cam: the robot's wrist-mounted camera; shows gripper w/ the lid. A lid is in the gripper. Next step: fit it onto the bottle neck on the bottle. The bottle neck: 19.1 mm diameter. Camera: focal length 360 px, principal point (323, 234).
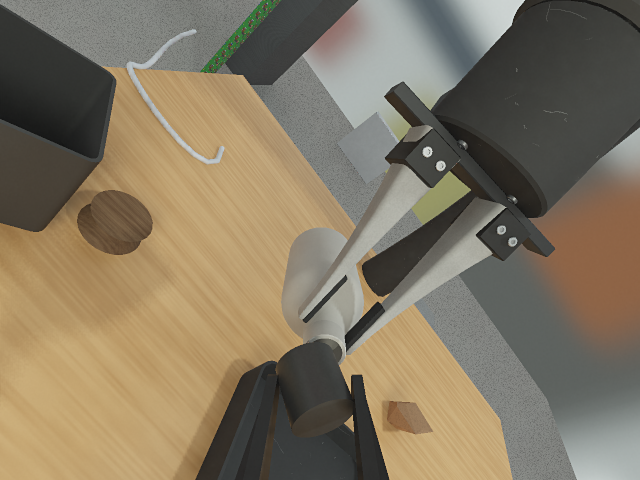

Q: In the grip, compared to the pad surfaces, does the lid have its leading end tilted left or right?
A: left
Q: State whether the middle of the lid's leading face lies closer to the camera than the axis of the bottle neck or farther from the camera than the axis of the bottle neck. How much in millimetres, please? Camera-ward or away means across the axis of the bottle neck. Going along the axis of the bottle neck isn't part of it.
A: 0 mm
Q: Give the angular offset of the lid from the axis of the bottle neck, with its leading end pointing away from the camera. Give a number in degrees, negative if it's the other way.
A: -18
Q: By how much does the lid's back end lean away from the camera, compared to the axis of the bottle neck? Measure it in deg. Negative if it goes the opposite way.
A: 18
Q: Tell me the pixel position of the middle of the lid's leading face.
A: (304, 361)
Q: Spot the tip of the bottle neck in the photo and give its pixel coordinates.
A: (324, 353)
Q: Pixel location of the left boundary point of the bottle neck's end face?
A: (302, 353)
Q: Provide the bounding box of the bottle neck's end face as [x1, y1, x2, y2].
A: [302, 334, 346, 371]
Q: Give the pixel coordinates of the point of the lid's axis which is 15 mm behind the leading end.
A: (315, 393)
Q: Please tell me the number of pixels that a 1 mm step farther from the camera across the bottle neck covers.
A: 1.9
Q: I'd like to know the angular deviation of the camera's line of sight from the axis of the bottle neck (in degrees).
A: 38
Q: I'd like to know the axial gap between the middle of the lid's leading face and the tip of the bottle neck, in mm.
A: 5
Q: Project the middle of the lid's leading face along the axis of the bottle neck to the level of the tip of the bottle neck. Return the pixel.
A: (305, 352)
